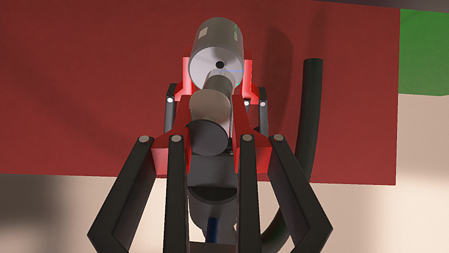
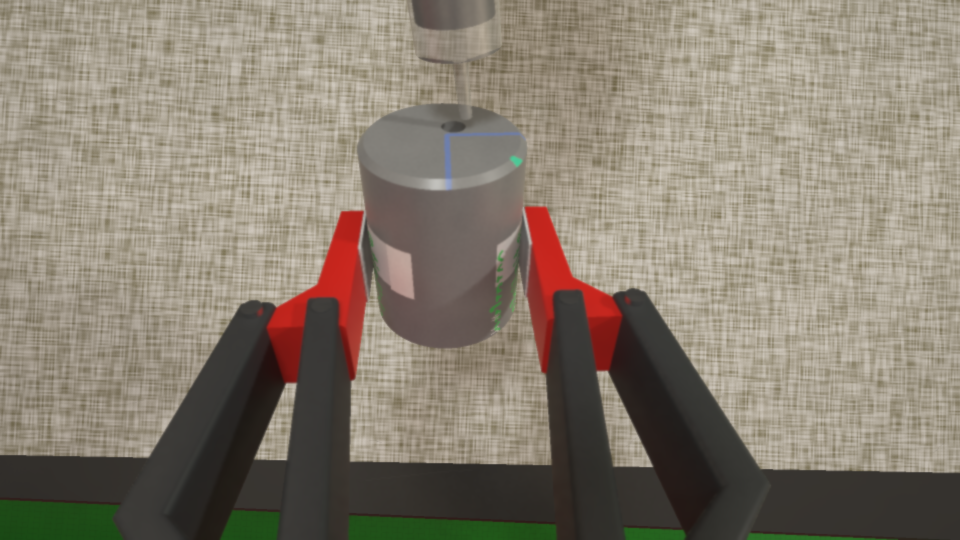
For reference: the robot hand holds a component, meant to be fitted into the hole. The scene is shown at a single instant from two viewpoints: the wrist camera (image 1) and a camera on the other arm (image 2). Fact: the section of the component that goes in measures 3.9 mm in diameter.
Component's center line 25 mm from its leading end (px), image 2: (454, 15)
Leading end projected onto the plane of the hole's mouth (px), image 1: (224, 66)
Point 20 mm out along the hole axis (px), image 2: (452, 49)

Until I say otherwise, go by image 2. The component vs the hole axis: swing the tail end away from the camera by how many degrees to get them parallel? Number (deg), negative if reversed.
0

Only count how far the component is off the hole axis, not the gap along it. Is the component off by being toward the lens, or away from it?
Toward the lens, 1 mm.

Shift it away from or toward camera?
Away

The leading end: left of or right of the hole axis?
Right

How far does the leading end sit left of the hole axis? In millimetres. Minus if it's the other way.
-3
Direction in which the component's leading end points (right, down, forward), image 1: [0.13, -0.64, 0.76]
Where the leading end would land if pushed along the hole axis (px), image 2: (466, 129)
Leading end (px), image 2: (466, 117)
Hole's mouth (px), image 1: (219, 65)
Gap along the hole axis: 3 mm
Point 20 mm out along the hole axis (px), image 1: (218, 79)

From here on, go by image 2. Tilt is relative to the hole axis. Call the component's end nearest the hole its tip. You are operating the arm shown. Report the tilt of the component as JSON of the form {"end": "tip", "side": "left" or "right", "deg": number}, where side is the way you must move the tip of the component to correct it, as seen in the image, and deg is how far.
{"end": "tip", "side": "left", "deg": 6}

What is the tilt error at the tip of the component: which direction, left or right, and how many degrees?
Right, 6°
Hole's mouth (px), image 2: (453, 126)
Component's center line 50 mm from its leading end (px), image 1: (213, 109)
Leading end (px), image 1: (224, 69)
